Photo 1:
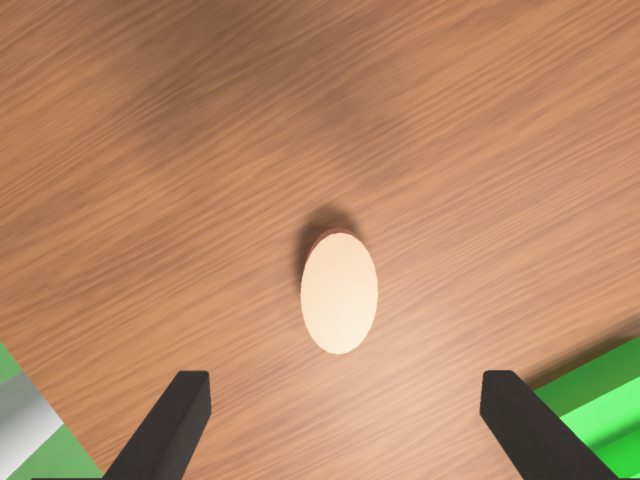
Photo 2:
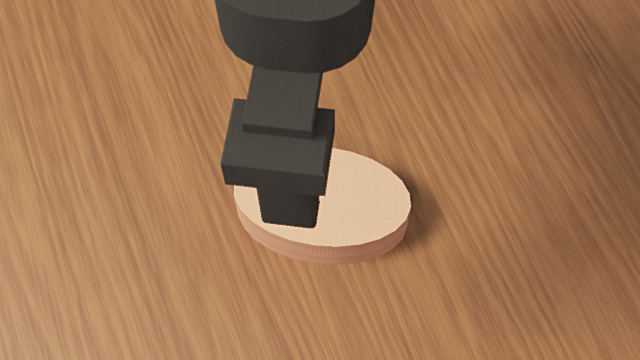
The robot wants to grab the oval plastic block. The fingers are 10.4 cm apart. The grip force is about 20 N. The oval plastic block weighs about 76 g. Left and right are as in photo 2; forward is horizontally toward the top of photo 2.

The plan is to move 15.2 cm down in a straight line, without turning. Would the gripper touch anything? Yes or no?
Yes
